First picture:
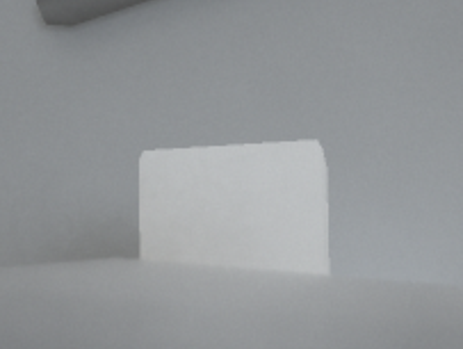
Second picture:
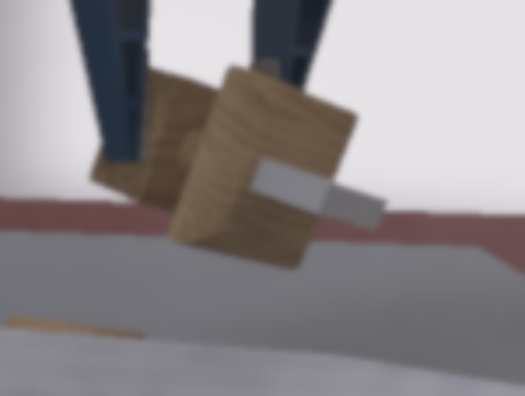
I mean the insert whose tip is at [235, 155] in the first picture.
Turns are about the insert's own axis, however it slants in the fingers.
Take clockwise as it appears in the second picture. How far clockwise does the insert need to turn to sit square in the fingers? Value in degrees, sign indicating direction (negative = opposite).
-11.3
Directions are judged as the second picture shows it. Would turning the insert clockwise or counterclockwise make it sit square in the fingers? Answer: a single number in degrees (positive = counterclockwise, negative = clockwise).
11.3
